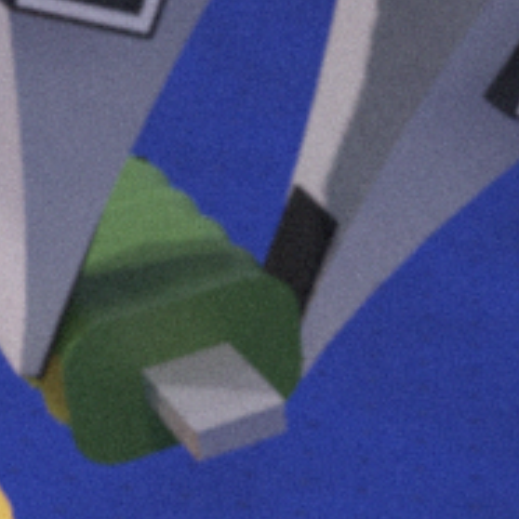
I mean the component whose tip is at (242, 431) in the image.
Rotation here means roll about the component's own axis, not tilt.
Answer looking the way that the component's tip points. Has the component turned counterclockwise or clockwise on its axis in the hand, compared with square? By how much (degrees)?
clockwise, 26°
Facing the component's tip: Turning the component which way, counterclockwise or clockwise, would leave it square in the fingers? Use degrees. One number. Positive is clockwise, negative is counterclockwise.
26
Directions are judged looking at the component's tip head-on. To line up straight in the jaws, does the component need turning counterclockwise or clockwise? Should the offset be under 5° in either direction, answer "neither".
clockwise
